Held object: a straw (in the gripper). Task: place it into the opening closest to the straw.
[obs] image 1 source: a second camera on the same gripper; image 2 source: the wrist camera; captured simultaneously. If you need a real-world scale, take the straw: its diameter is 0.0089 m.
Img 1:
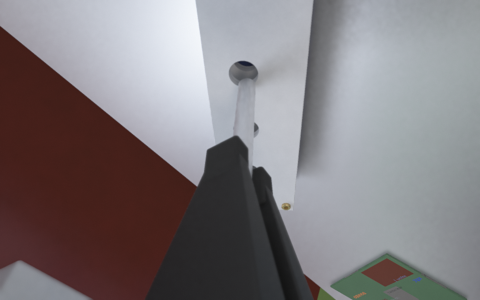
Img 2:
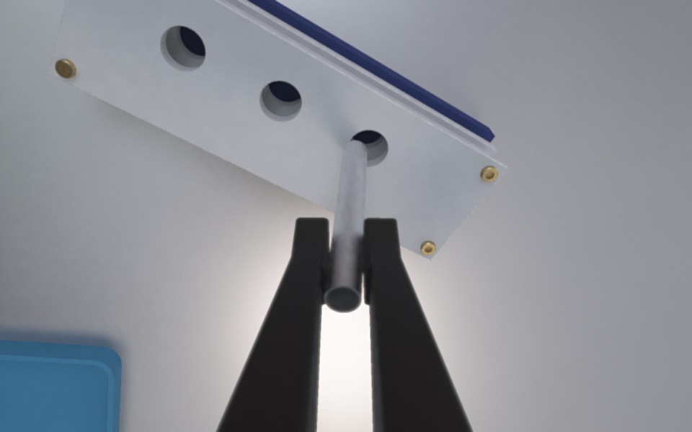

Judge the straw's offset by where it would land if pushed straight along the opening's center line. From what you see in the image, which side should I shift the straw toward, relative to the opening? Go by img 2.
The right
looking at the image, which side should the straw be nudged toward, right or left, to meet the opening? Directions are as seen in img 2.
right
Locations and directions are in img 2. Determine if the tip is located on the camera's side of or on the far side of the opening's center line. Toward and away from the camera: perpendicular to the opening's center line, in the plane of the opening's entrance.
camera's side
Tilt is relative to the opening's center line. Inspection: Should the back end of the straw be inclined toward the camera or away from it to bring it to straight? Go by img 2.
The back end should be inclined 2° toward the camera.
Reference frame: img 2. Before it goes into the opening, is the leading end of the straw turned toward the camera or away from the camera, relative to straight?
toward
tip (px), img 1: (247, 85)
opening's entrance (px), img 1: (243, 74)
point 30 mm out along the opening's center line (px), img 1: (236, 108)
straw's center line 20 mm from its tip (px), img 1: (245, 109)
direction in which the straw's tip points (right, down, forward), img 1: [0.06, -0.70, 0.71]
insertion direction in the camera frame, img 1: [0.12, -0.68, 0.73]
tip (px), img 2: (355, 151)
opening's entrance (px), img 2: (368, 148)
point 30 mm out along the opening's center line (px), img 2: (371, 187)
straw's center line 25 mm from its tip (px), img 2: (352, 185)
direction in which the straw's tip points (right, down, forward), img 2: [0.06, -0.56, 0.83]
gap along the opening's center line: 3 mm
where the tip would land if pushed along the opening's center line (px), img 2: (355, 147)
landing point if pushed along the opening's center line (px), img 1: (247, 82)
